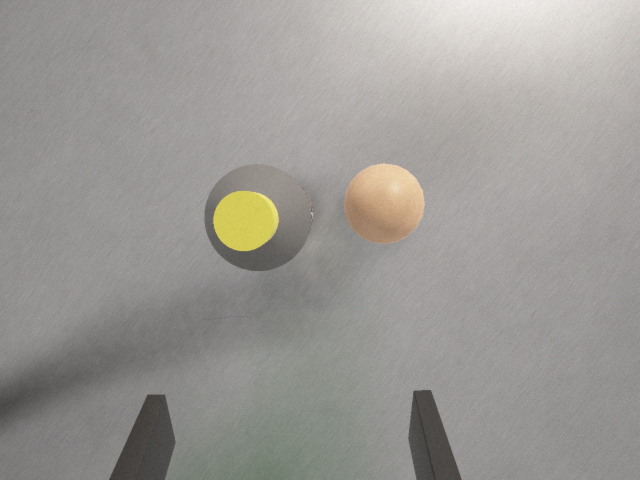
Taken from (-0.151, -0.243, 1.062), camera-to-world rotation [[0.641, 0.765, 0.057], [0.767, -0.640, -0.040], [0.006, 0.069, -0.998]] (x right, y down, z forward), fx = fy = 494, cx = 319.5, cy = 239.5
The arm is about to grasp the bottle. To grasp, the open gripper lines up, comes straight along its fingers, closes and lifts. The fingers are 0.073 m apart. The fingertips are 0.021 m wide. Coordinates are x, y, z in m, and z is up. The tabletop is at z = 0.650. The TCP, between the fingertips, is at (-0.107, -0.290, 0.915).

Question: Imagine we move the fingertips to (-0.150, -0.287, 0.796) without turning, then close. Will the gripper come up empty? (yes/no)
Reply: yes

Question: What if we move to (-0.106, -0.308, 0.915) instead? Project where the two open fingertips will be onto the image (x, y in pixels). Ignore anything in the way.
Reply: (129, 458) and (368, 454)
